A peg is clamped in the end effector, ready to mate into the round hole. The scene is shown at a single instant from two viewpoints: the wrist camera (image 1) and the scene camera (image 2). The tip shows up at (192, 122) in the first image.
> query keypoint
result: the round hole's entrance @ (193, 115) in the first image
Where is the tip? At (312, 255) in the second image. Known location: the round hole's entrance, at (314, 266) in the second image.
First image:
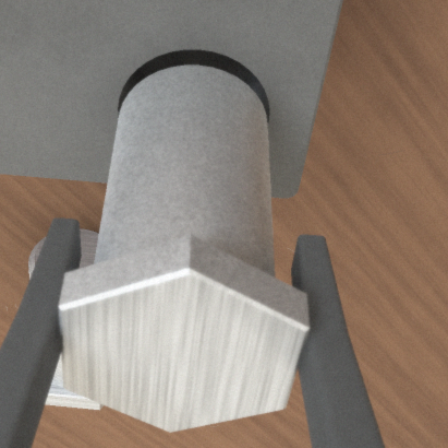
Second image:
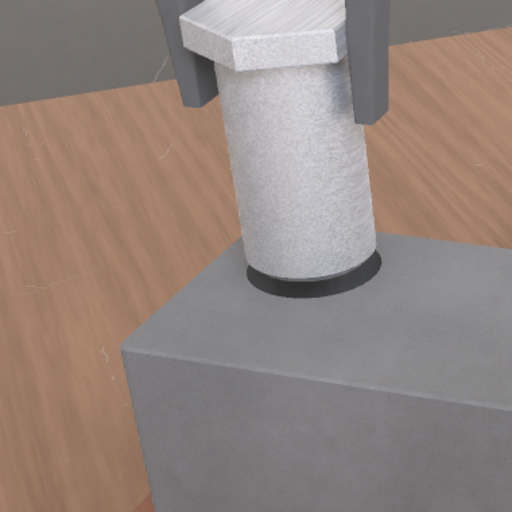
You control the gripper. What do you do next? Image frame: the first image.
It's lined up and straight, so slide it straight in.
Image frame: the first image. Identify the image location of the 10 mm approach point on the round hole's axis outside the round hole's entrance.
(190, 145)
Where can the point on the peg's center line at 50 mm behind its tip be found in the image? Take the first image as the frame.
(181, 315)
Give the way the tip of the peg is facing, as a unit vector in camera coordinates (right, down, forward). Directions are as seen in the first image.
[0.08, -0.70, 0.71]
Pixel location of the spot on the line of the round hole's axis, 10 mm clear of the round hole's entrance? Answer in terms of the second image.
(309, 227)
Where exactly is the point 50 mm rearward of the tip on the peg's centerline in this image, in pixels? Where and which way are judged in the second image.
(284, 48)
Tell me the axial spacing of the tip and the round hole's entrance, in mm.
3 mm
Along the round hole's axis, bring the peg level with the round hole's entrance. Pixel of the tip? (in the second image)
(313, 267)
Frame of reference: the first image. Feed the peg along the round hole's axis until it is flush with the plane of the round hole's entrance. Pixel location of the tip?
(193, 113)
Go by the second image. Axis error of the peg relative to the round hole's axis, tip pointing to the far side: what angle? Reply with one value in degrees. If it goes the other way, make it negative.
0
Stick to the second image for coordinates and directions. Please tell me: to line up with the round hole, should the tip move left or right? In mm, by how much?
0 mm
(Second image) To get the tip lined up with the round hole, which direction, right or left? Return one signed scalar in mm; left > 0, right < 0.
0
